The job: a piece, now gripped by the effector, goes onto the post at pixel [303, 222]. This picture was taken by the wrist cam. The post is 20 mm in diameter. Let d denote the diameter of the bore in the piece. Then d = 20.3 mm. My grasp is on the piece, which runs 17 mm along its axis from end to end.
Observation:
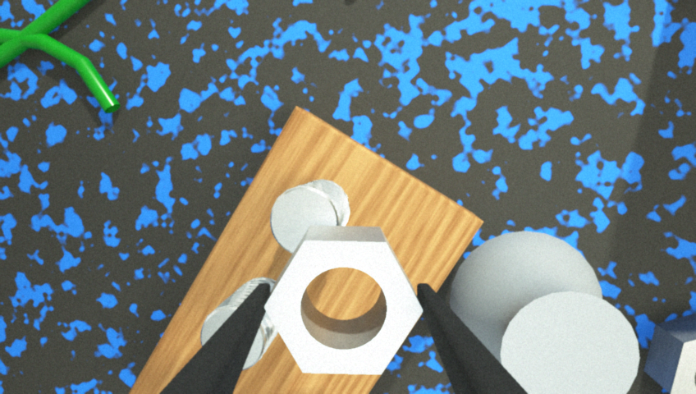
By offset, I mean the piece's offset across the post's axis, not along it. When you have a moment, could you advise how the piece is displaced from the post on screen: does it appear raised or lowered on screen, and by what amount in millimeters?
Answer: Lowered, 16.3 mm
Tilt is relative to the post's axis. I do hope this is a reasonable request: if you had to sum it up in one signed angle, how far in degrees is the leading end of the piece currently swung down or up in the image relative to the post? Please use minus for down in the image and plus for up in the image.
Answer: +2.9°
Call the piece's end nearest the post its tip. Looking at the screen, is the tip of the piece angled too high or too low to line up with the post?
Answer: Too high
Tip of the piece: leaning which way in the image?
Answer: Left
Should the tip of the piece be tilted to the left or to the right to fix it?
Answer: The tip should be tilted to the right.
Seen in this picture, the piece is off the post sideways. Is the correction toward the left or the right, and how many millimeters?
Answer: Toward the left, 11.3 mm
